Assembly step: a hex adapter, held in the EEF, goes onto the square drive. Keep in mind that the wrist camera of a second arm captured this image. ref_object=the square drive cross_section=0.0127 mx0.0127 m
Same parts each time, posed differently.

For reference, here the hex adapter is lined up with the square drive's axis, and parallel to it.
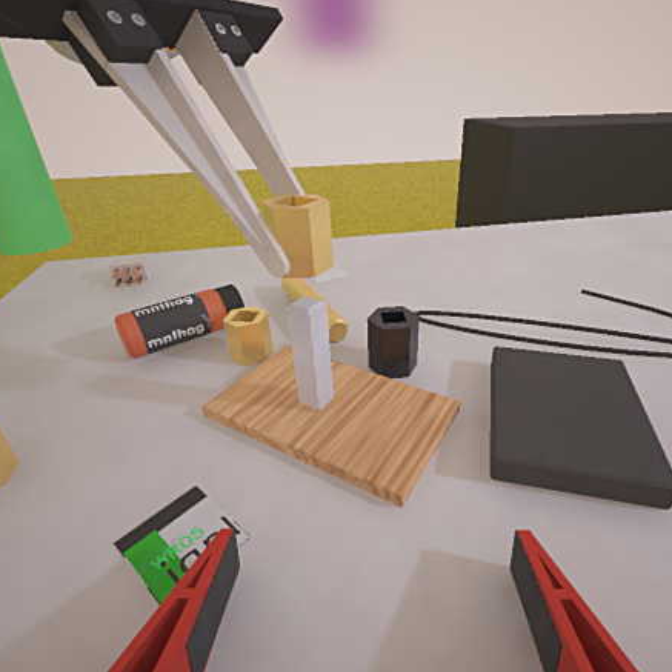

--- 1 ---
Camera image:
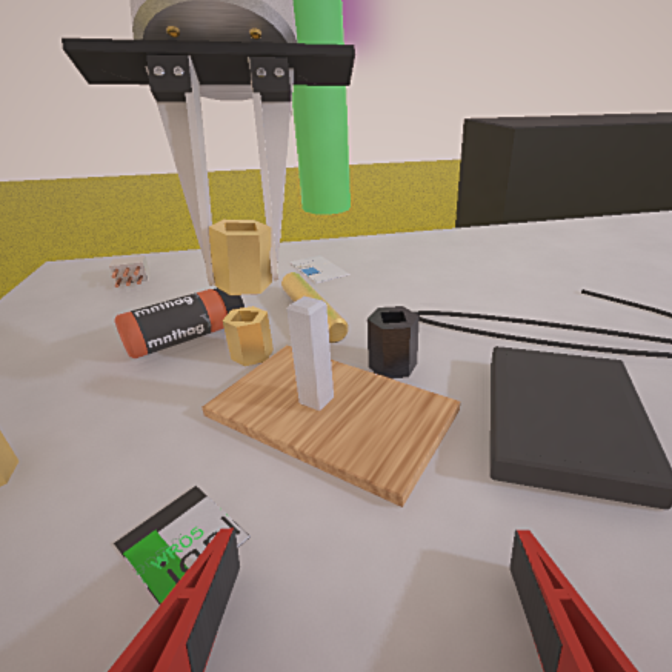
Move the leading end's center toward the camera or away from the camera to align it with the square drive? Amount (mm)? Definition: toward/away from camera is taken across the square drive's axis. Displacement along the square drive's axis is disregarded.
toward, 23 mm
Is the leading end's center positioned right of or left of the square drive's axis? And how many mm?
left, 26 mm
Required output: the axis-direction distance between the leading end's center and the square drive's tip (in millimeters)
2 mm

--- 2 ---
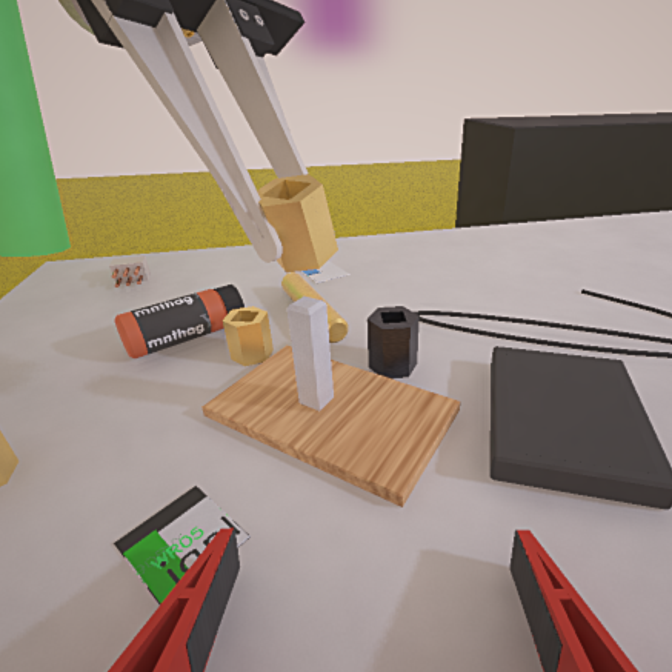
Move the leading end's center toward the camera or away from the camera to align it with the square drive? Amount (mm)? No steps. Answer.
away, 6 mm
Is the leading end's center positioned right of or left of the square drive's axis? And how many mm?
right, 2 mm
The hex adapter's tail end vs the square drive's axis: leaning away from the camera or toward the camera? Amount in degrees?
toward, 11°
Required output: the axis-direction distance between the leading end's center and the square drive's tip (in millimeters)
24 mm

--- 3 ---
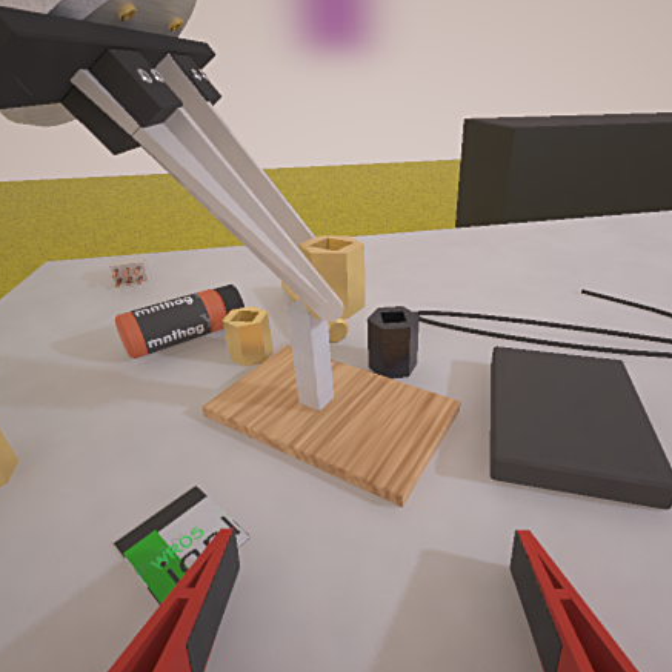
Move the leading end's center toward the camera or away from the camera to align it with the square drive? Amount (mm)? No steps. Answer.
away, 8 mm
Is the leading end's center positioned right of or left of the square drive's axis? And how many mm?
right, 12 mm
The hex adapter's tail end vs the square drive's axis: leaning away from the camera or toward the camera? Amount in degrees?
away, 2°
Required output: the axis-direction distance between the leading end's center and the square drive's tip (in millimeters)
1 mm

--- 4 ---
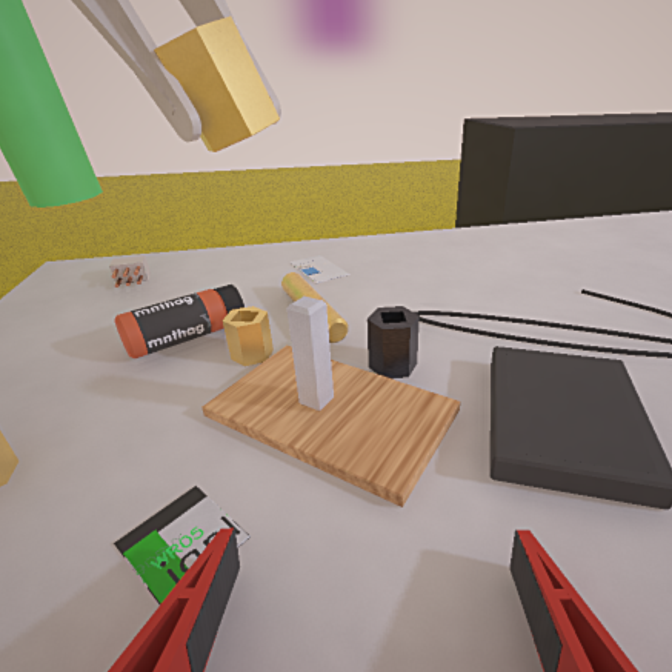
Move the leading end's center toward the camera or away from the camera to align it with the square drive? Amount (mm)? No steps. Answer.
away, 19 mm
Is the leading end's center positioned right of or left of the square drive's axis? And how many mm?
left, 14 mm
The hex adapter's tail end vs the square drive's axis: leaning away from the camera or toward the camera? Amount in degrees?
0°
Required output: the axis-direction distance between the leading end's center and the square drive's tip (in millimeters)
68 mm

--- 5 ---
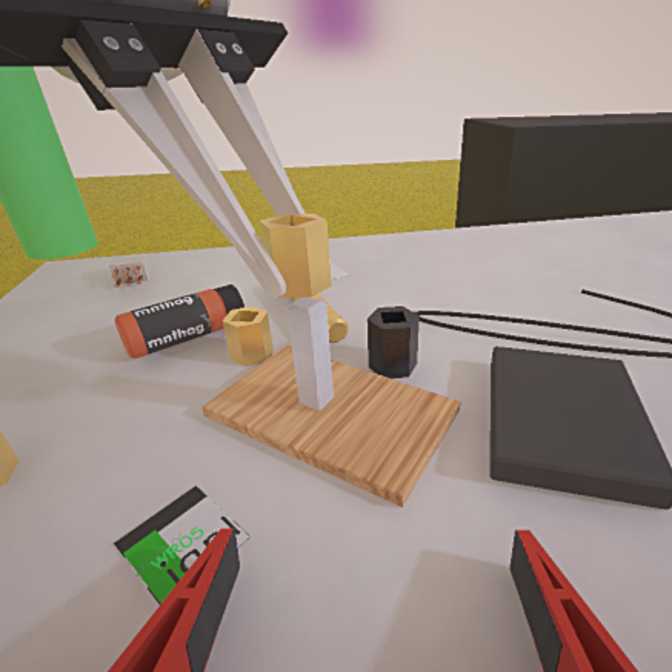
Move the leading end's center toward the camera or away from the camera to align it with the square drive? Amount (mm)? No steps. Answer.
away, 5 mm
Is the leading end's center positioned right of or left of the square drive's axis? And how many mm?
left, 2 mm
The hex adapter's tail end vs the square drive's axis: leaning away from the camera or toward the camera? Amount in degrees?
away, 3°
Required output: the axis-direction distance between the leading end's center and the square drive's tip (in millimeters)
10 mm

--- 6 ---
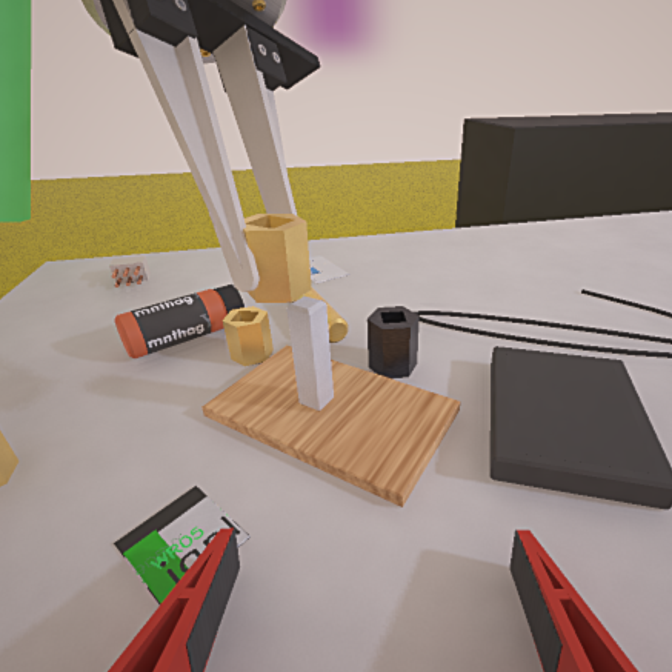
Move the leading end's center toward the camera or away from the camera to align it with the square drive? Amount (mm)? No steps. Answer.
away, 11 mm
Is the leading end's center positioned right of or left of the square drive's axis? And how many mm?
left, 10 mm
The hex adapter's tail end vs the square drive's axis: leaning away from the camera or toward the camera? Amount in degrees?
0°
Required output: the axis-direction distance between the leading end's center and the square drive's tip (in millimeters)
12 mm

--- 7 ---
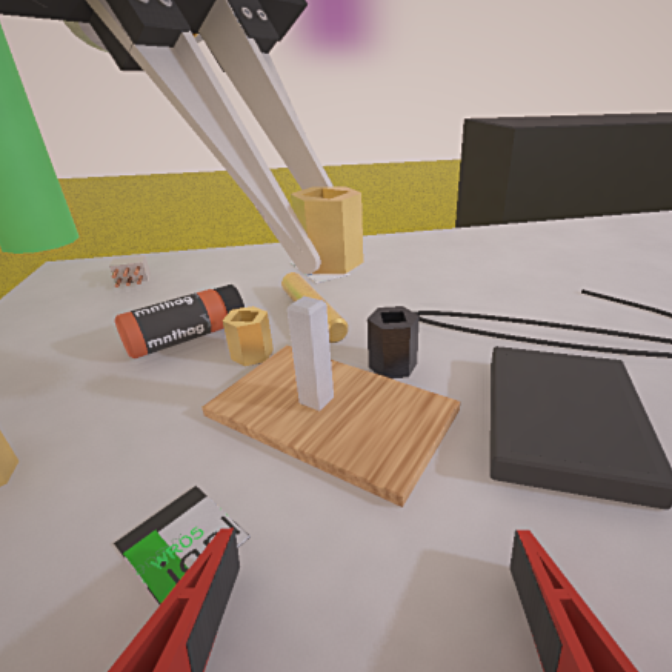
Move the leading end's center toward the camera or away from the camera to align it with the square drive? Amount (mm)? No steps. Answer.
away, 9 mm
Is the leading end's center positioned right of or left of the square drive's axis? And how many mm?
right, 11 mm
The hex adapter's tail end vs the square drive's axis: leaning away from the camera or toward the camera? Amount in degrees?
0°
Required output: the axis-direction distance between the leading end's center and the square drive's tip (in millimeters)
20 mm
